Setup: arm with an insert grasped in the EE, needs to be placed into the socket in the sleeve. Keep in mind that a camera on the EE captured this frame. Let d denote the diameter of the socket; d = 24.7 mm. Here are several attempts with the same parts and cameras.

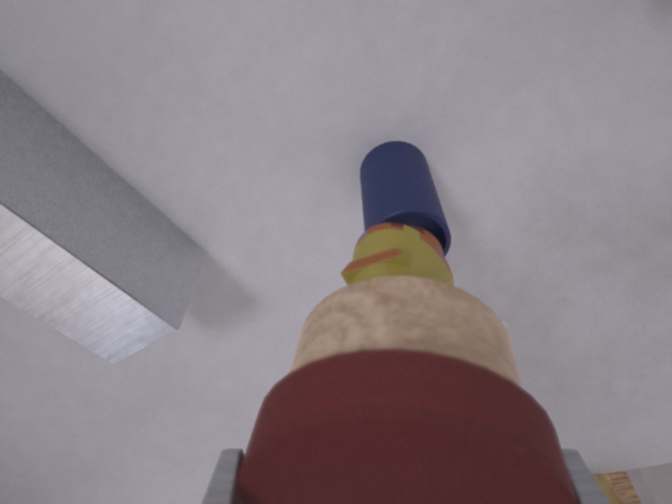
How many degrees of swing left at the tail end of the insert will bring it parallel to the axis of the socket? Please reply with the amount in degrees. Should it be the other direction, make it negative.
-7
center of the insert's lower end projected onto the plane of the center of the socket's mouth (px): [402, 245]

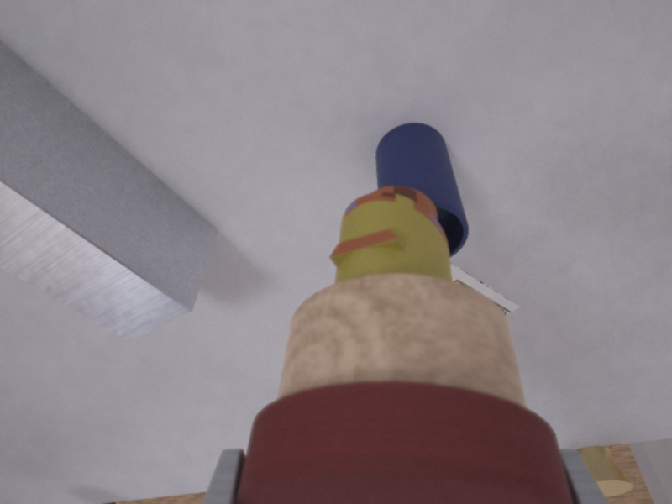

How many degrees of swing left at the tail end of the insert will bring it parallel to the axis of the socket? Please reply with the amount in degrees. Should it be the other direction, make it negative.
-4
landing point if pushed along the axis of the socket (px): [394, 208]
